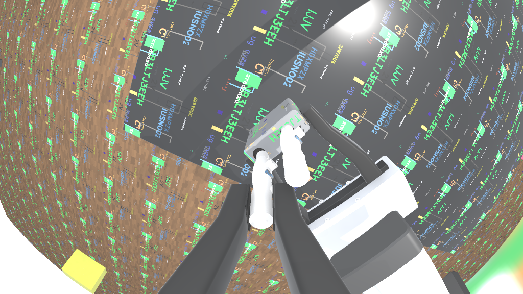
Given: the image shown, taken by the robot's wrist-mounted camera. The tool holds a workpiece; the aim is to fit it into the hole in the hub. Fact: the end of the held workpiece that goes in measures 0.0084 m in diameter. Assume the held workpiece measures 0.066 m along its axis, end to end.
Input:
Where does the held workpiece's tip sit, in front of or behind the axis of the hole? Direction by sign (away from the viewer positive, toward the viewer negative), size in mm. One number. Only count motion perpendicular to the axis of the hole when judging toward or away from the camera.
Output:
1
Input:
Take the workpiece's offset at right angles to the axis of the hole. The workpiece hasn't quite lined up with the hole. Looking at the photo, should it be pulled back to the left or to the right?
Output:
It should be pulled back to the left.
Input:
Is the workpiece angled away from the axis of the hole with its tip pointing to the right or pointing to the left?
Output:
left
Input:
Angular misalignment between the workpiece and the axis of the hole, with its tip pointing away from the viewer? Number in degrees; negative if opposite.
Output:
-1
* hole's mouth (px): (259, 153)
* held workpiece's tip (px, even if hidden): (262, 155)
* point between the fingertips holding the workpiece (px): (262, 197)
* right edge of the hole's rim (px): (266, 154)
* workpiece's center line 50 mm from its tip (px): (261, 199)
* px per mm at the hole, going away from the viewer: 1.3
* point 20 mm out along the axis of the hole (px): (257, 167)
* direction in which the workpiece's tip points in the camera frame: [0.02, -0.41, 0.91]
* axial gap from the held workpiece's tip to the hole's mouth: 1 mm
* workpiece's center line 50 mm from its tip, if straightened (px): (258, 197)
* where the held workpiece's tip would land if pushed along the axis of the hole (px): (262, 155)
